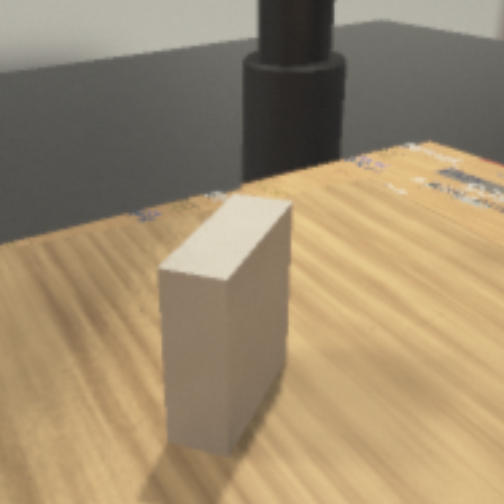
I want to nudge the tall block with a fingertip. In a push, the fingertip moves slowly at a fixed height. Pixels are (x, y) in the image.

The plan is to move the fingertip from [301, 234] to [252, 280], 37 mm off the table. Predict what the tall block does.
It slides along with almost no turn.
